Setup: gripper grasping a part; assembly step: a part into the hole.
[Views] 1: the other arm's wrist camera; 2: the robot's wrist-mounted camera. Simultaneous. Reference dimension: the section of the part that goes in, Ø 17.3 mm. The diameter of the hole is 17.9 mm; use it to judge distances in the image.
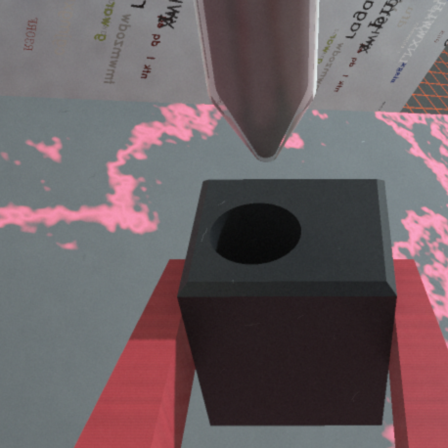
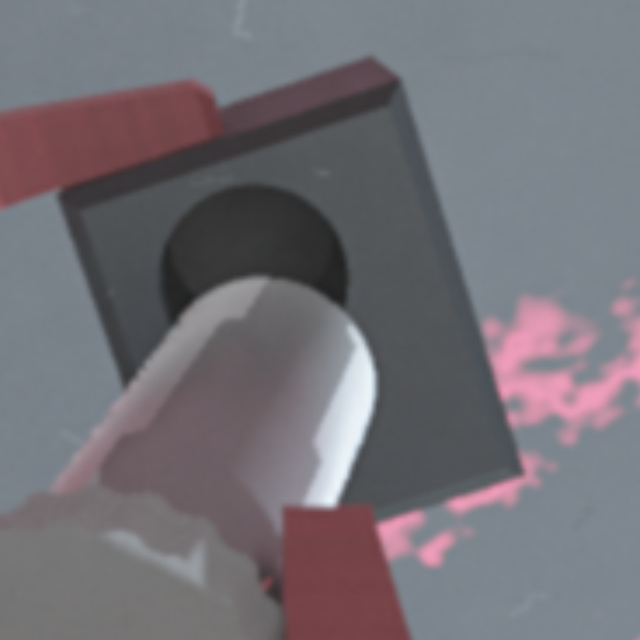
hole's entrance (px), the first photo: [255, 232]
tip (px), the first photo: [266, 153]
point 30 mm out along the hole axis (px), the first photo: [240, 94]
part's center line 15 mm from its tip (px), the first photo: [262, 87]
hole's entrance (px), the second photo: [253, 279]
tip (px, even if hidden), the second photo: [296, 331]
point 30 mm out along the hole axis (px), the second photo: [257, 334]
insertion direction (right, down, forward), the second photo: [0.01, -0.21, 0.98]
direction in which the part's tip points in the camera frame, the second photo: [0.19, -0.31, 0.93]
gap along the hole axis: 16.7 mm
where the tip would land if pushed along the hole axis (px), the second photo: [291, 302]
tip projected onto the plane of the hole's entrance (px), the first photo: [272, 223]
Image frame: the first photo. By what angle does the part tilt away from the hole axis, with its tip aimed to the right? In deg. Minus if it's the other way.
-0.7
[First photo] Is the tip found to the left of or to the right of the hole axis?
right
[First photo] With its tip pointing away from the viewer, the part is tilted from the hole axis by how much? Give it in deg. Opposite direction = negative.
11.9
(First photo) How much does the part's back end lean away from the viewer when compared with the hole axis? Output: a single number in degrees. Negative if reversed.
-11.9
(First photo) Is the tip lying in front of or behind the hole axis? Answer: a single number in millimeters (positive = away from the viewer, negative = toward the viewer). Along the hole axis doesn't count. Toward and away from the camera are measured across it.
2.2
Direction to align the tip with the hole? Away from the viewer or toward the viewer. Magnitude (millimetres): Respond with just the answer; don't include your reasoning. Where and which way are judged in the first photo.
2.2 mm toward
